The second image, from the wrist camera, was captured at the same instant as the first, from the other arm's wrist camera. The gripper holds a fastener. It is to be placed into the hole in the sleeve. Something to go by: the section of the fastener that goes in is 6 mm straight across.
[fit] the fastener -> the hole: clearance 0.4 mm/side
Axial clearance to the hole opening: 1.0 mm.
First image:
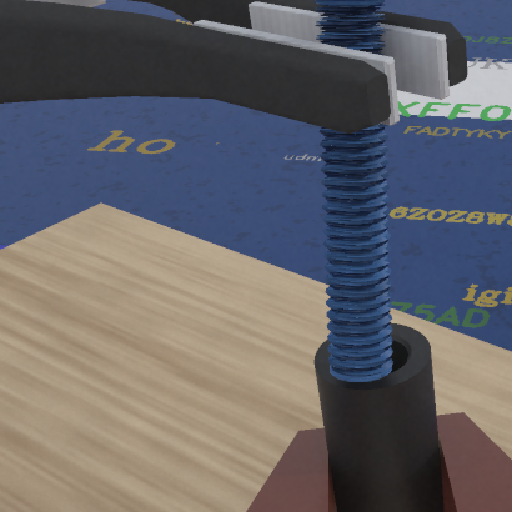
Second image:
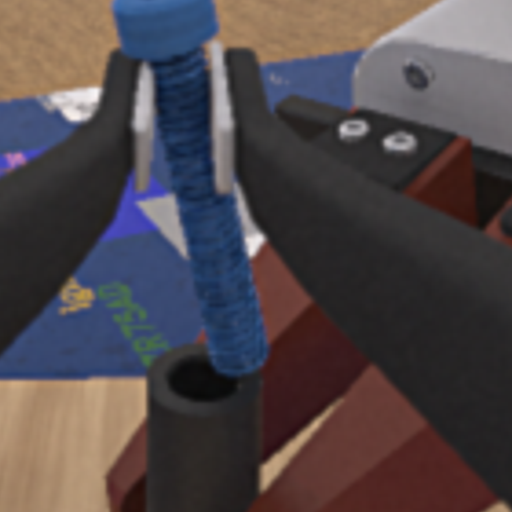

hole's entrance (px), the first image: [372, 354]
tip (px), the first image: [361, 370]
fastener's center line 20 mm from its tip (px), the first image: [354, 156]
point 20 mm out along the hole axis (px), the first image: [350, 164]
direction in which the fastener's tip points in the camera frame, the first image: [-0.01, 0.96, 0.29]
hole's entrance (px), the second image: [203, 377]
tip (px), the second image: [240, 354]
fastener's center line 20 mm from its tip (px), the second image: [199, 169]
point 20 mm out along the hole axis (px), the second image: [204, 176]
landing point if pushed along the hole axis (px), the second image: [240, 365]
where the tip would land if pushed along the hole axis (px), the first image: [362, 379]
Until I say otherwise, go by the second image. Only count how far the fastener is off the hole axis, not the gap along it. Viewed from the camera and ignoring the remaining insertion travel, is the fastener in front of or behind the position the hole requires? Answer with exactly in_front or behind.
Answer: behind
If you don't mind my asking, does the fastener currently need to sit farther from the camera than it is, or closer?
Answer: closer
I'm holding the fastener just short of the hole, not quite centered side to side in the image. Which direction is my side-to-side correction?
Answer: Leftward.
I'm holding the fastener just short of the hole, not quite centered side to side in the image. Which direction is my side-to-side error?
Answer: Rightward.
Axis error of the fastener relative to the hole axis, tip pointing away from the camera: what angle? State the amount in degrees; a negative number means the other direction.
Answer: 5
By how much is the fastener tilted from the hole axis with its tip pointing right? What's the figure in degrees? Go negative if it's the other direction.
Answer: 11
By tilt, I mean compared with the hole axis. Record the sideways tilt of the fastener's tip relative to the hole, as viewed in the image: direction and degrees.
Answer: Right, 11°
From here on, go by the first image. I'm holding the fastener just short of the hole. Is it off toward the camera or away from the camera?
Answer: It's off toward the camera.
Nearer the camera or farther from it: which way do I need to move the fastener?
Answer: Farther from it.
